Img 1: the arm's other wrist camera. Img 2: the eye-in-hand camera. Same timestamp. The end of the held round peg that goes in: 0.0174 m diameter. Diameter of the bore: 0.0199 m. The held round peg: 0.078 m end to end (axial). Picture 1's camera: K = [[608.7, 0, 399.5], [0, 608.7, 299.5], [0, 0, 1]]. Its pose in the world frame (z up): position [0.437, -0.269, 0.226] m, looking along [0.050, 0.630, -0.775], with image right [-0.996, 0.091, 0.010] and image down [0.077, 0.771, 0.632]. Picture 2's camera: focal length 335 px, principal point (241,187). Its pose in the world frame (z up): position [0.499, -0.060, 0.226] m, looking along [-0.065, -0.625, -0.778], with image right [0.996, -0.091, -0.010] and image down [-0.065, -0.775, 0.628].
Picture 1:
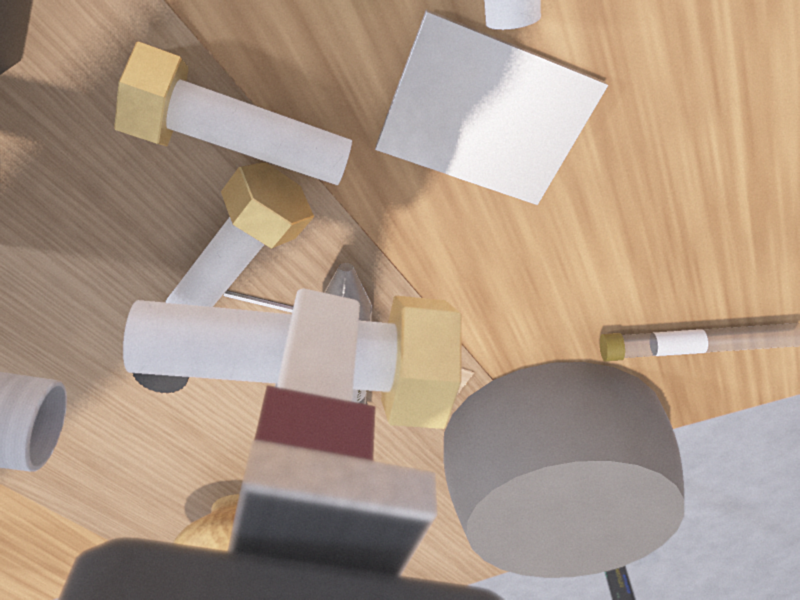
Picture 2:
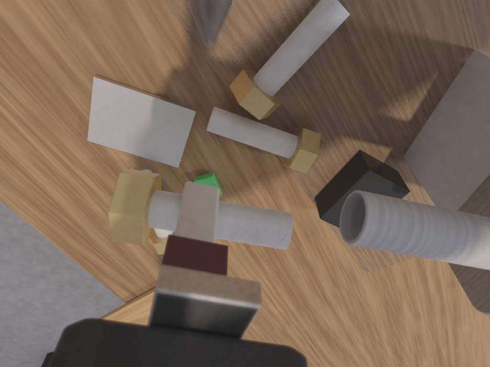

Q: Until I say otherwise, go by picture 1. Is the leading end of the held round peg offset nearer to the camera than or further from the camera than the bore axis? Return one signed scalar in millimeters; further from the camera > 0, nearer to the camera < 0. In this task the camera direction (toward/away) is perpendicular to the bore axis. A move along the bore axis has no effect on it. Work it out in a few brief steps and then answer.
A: Picture 1: tip at (134,336), bore at (48,425)
Picture 2: tip at (287,231), bore at (352,216)
Let g be the gap along the axis, d the offset away from picture 1's camera, and s the offset downward in picture 1
s ≈ -24.3 mm
In picture 1 it looks 12.5 mm out along the axis: 0.95 g + 0.31 d + 0.02 s = 12.5
In picture 2 it looks 12.3 mm across the axis (down is positive): -1.0 d = 12.3
Solving: g = 17.7 mm, d = -12.3 mm
=> -12.3
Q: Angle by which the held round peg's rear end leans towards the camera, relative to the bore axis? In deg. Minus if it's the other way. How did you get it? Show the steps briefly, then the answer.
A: If it were straight, the held round peg would be seen about 77° from end-on
It's seen about 76° from end-on
Its rear end leans 77 - 76 = 1° nearer to the camera, so its tip points further from the camera
=> 1
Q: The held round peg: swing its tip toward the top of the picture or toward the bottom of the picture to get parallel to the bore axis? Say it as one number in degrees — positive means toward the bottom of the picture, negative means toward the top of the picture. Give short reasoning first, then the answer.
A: Tip at (134,336)
50 mm back along its center line: (341,353)
If it were straight, that would be at (338,369)
The difference has a component of 16.0 px toward the top of the picture
At about 3.94 px/mm, that's 16.0 / 3.94 = 4.1 mm
Its rear end leans asin(4.1 / 50) = 5° that way, so its tip points toward the bottom of the picture
=> -5
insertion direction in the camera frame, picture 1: [-0.97, -0.18, -0.16]
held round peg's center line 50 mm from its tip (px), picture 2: (181,213)
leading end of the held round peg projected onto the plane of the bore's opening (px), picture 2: (323,237)
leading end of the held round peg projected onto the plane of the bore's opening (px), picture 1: (56,323)
